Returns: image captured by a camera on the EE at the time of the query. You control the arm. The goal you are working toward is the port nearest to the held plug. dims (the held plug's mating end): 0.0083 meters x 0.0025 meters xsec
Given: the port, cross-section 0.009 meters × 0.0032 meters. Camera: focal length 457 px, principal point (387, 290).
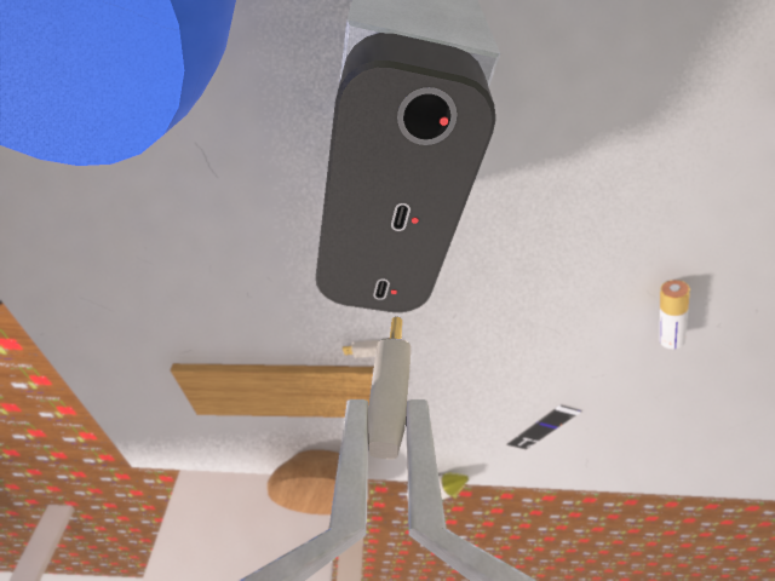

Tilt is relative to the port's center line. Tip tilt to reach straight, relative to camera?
4° away from the camera.
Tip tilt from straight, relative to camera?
4° toward the camera.
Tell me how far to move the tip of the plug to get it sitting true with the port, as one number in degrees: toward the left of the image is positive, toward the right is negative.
5°
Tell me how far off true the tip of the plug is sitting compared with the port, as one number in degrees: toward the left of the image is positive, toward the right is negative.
-5°
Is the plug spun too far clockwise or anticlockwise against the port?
anticlockwise
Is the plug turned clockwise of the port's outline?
No.
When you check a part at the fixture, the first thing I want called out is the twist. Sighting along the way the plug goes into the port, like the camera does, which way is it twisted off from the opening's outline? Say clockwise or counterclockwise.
counterclockwise
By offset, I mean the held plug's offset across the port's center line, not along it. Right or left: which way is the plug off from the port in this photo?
It's off to the left.
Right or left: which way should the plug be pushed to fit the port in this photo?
It should be pushed to the right.
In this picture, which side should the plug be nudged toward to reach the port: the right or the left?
It should be nudged toward the right.
